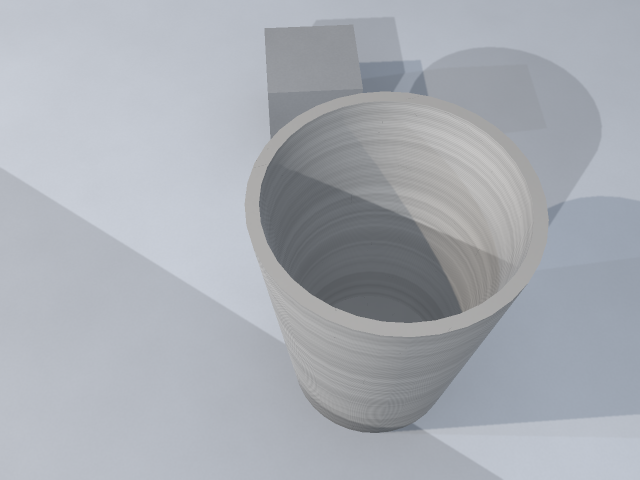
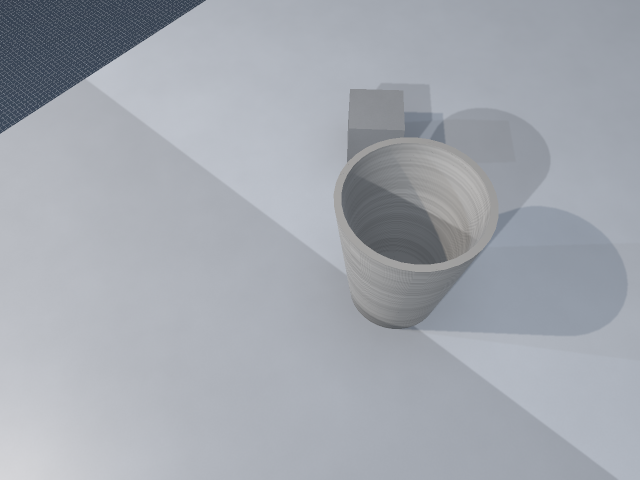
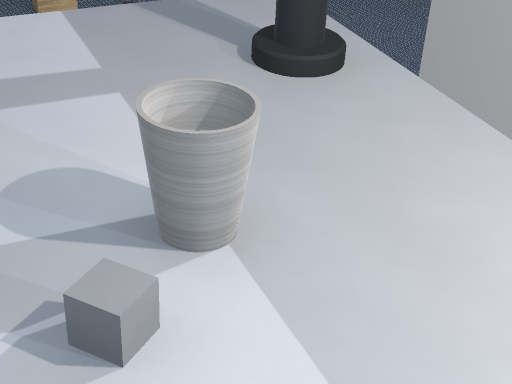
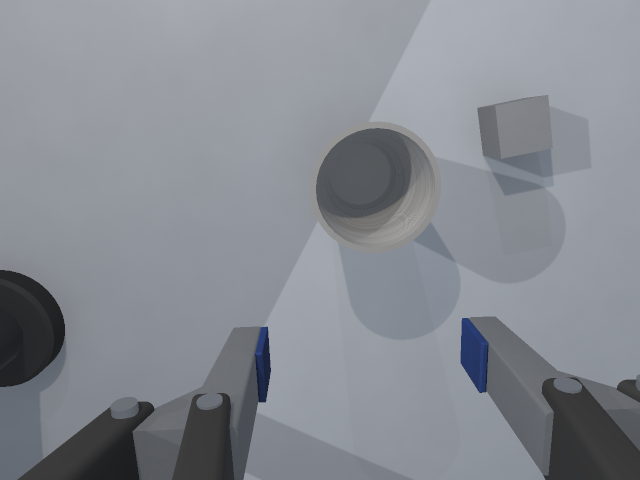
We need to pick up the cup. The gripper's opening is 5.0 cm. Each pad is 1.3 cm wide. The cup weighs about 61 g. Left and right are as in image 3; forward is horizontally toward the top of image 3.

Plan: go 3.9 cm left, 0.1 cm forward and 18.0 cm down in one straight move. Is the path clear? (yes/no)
yes
